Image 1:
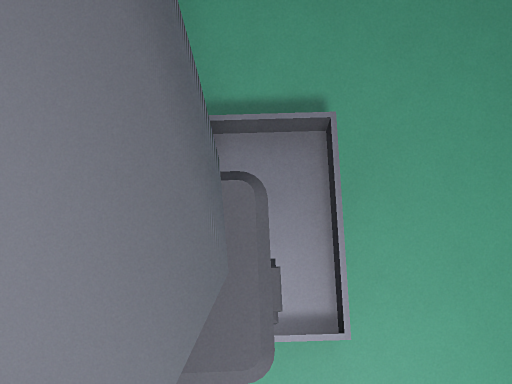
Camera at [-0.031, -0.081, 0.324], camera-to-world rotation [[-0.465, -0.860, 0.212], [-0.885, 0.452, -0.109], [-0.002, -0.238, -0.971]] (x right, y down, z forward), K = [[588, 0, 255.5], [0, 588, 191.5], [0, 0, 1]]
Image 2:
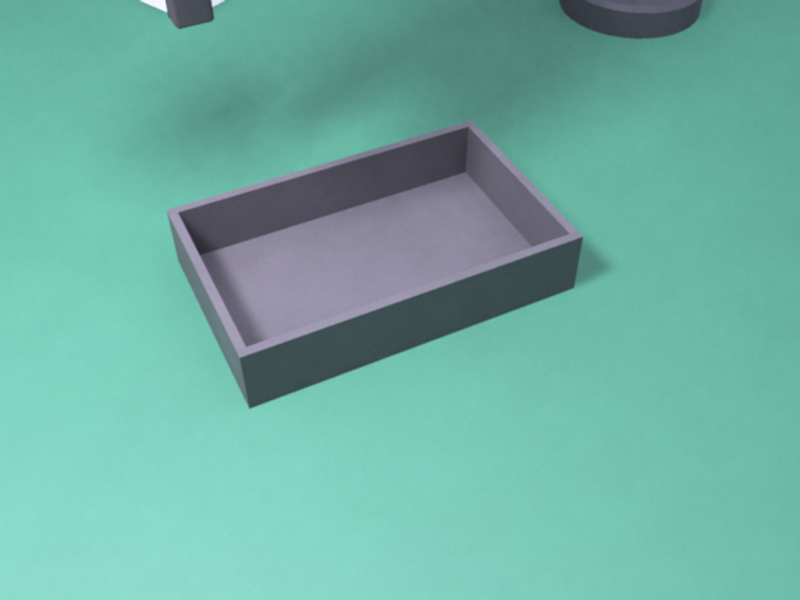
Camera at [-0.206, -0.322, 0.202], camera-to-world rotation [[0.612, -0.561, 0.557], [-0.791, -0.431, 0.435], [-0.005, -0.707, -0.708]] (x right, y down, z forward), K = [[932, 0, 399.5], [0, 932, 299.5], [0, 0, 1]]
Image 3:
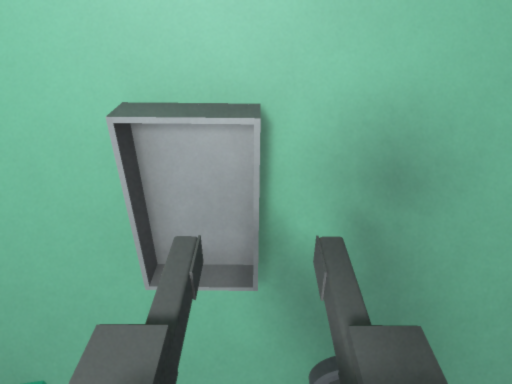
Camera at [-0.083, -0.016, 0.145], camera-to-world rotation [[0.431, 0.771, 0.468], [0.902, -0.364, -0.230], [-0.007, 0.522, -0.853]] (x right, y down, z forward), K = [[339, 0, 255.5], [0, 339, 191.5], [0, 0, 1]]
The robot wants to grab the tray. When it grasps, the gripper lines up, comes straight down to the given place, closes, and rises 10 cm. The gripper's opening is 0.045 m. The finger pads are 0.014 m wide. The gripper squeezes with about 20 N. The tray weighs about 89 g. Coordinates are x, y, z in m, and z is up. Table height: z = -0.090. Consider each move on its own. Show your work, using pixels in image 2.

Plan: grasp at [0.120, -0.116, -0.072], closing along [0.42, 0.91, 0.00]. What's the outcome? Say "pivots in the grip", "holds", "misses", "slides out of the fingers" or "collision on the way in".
Open fingertips: [452, 120] and [499, 167]
Their height above the table: 0.018 m
Way in: a finger hits the tray at [490, 150].
Answer: collision on the way in

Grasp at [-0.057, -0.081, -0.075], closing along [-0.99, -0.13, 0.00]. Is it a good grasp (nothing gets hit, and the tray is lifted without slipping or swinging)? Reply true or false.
Open fingertips: [123, 356] and [195, 288]
Their height above the table: 0.015 m
Way in: a finger hits the tray at [192, 262].
Answer: false
